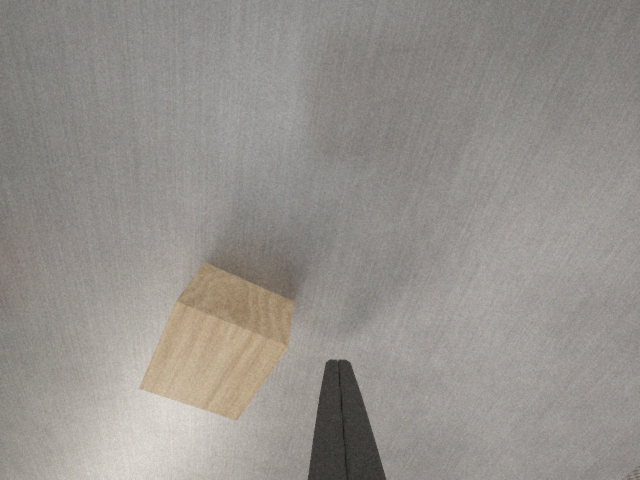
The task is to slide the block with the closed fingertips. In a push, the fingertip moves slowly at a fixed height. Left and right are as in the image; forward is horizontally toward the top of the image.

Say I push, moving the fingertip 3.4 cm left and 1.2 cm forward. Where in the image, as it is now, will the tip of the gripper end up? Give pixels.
[251, 341]

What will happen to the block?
It slides along with almost no turn.

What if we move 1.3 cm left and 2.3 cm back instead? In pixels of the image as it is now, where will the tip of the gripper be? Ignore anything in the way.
[306, 399]
